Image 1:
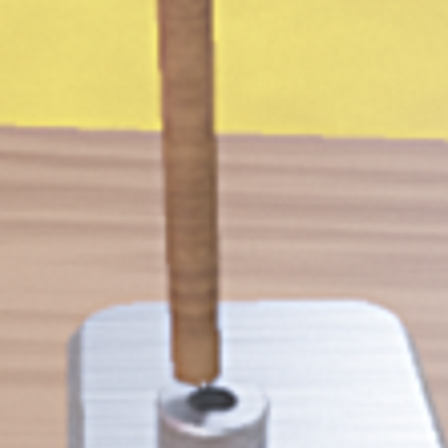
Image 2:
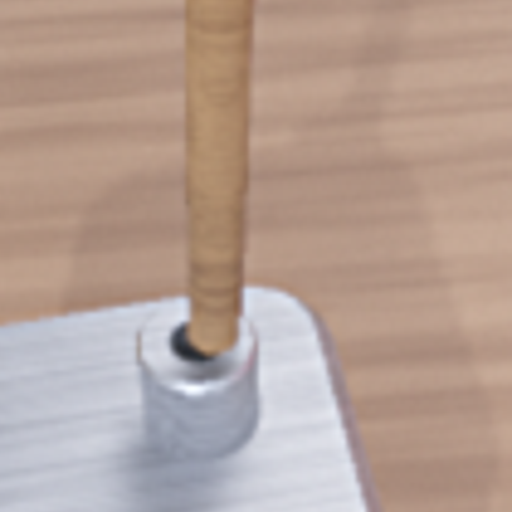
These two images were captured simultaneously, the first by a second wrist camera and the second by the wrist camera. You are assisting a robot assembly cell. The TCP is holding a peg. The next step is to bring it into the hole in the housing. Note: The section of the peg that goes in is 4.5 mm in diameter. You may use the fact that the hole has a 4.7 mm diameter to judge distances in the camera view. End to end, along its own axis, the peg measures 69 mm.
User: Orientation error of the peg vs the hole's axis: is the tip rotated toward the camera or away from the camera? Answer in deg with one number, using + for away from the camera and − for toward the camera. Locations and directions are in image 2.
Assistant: 7.3
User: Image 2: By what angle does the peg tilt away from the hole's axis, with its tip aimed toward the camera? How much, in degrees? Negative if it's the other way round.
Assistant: -7.3
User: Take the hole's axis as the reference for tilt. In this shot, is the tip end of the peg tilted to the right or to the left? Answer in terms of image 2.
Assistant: It's tilted to the left.
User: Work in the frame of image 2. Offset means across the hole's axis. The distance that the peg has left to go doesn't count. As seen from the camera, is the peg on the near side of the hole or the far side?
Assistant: near
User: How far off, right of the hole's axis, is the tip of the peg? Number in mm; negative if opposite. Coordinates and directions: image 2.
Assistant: 2
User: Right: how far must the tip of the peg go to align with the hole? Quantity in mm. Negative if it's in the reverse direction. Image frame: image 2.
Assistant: -2
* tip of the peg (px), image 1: [196, 377]
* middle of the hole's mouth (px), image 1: [212, 399]
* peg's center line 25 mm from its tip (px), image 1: [187, 72]
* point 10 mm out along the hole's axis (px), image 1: [215, 294]
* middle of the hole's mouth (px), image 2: [196, 341]
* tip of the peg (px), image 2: [214, 332]
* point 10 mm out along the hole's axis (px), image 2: [189, 245]
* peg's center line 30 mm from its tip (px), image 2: [219, 41]
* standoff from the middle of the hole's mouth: 2 mm
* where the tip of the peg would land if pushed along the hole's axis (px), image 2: [215, 347]
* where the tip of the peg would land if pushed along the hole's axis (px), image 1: [196, 393]
